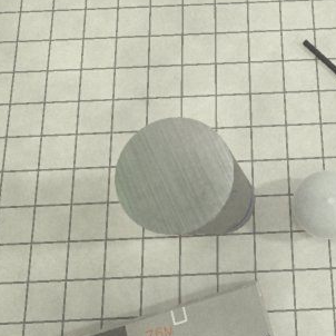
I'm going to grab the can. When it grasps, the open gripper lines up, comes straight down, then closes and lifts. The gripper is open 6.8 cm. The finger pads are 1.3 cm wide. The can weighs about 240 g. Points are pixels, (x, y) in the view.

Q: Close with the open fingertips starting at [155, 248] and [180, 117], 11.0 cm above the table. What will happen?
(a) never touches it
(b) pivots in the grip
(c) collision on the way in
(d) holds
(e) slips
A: d
